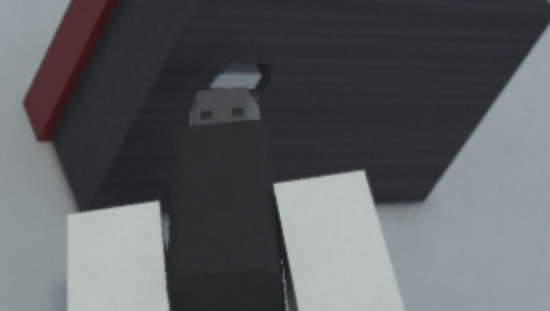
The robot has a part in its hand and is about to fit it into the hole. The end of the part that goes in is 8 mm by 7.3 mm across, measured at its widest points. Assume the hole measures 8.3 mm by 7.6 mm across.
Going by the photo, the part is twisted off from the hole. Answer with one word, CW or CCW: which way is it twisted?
CCW
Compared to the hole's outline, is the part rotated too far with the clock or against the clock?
against
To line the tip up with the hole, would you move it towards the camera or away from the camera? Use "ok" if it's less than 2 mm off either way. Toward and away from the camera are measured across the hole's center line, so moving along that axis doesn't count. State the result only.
Away
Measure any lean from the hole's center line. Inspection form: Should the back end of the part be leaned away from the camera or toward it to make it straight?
The back end should be leaned 28° away from the camera.
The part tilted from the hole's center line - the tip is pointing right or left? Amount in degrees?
13° right
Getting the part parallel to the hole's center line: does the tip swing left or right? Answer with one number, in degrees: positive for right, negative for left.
-13
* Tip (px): x=224, y=115
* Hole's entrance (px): x=238, y=86
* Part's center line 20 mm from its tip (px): x=226, y=216
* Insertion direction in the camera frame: [-0.38, -0.61, 0.69]
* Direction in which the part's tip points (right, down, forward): [0.00, -0.35, 0.94]
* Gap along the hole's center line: 4.6 mm
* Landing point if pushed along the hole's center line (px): x=209, y=86
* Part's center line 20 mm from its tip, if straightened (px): x=298, y=255
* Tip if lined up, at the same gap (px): x=253, y=114
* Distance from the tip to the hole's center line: 4.0 mm
